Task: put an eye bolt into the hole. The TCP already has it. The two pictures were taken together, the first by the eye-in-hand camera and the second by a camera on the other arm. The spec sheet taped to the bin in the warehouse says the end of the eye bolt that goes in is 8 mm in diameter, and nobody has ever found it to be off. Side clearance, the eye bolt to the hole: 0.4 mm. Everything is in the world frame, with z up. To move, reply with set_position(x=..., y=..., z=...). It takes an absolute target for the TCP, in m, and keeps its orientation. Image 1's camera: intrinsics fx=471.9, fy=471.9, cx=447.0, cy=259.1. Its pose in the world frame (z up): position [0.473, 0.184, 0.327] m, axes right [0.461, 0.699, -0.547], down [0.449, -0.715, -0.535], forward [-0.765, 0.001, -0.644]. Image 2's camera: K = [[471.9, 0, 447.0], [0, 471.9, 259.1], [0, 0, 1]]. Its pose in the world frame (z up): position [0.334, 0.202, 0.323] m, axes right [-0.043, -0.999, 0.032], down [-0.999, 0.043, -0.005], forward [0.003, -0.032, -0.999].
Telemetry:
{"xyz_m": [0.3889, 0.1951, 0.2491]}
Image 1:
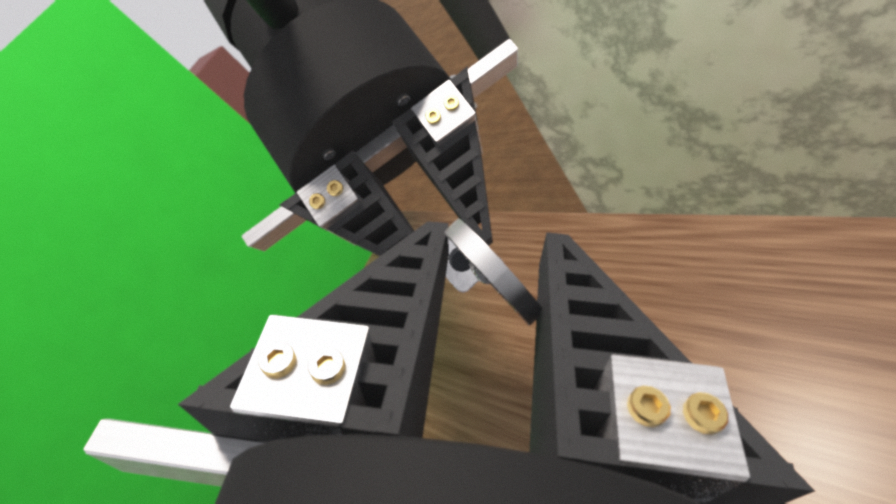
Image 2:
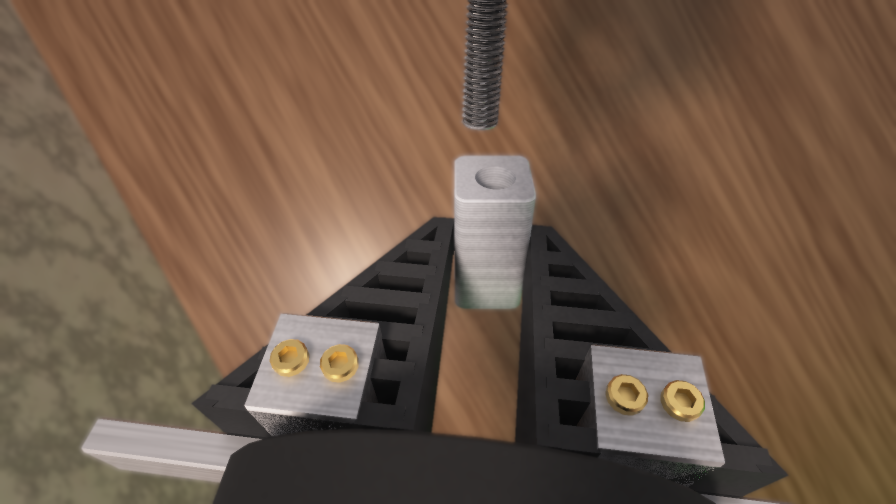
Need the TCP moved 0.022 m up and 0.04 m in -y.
set_position(x=0.3889, y=0.1551, z=0.2711)

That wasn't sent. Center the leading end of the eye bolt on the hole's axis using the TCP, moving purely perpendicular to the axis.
set_position(x=0.3845, y=0.1920, z=0.2536)
